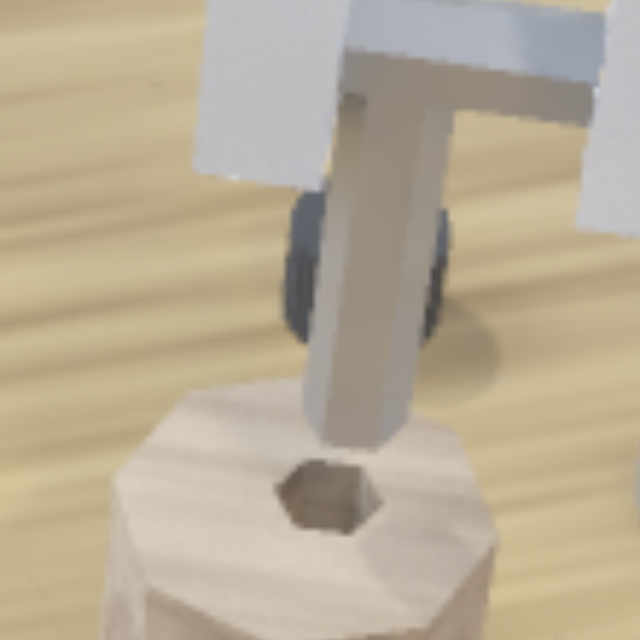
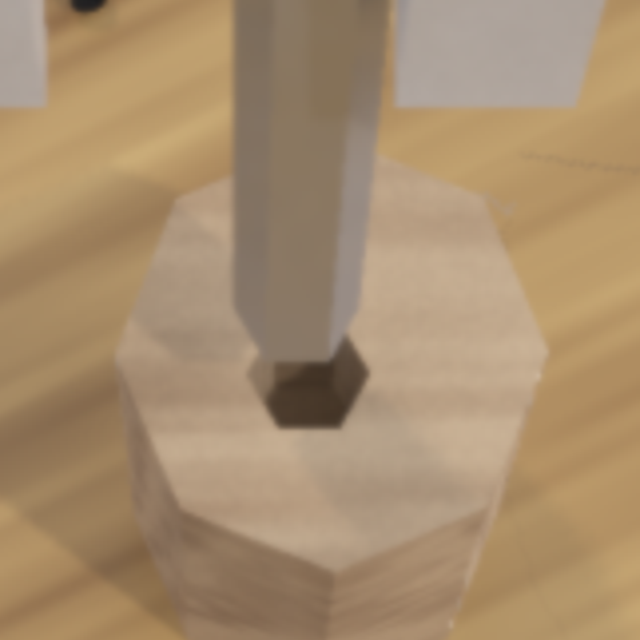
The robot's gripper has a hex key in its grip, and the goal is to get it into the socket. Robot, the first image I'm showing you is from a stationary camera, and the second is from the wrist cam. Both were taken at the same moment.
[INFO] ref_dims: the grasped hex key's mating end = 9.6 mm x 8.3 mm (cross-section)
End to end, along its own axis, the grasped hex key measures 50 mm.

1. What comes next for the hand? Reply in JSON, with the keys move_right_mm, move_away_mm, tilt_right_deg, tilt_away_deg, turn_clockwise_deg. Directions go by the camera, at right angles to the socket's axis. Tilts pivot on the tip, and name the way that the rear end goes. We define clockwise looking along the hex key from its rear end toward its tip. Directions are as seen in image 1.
{"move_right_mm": -1.3, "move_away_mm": 0.0, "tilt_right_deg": 0, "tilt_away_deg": 3, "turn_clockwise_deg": 0}
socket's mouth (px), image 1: (328, 496)
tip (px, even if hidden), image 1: (353, 419)
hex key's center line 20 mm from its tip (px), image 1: (375, 260)
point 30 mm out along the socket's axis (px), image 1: (361, 252)
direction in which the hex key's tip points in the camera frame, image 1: [-0.01, 0.60, 0.80]
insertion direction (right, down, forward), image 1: [-0.01, 0.63, 0.77]
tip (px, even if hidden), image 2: (296, 312)
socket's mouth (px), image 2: (308, 374)
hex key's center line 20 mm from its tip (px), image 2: (304, 150)
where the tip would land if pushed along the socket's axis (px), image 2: (292, 374)
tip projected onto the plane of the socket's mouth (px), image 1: (343, 498)

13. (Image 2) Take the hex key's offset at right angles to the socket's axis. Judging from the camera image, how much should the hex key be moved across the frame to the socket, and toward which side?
1.3 mm toward the right

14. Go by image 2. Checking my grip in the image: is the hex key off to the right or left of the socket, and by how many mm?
Left, 1.3 mm
